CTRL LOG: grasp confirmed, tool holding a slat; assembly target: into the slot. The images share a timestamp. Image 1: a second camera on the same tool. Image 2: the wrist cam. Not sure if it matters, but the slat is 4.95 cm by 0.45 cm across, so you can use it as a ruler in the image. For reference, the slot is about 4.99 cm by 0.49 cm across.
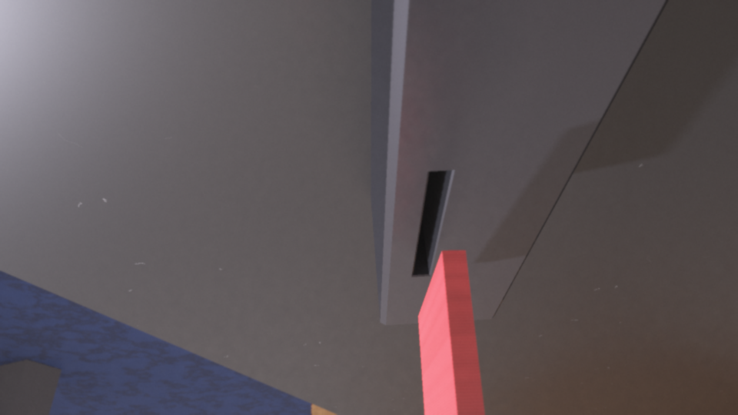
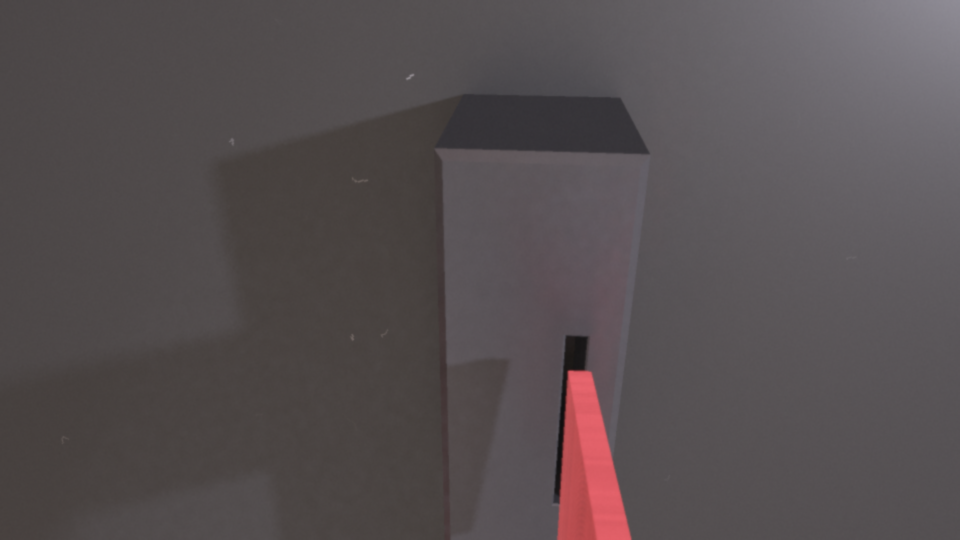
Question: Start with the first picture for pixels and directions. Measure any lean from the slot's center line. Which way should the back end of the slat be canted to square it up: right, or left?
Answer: It should be canted right.
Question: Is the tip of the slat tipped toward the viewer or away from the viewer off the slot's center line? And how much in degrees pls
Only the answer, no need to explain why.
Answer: toward, 7°
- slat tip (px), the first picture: (437, 288)
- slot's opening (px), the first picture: (429, 232)
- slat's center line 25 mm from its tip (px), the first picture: (447, 402)
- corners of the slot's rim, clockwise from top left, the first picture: (429, 172), (452, 171), (429, 275), (412, 276)
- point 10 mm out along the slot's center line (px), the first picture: (434, 268)
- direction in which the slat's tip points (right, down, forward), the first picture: [-0.02, -0.89, 0.45]
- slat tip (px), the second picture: (572, 474)
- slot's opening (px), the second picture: (569, 427)
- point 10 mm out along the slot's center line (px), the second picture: (570, 456)
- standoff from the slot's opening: 15.4 mm
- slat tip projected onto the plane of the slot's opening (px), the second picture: (569, 427)
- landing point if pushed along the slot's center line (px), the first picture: (429, 232)
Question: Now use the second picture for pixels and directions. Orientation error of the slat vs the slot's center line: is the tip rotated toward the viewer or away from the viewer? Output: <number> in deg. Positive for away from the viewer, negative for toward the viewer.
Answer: 7
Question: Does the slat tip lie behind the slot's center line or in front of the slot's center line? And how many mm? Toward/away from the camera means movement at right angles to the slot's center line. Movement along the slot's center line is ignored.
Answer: in front, 0.1 mm
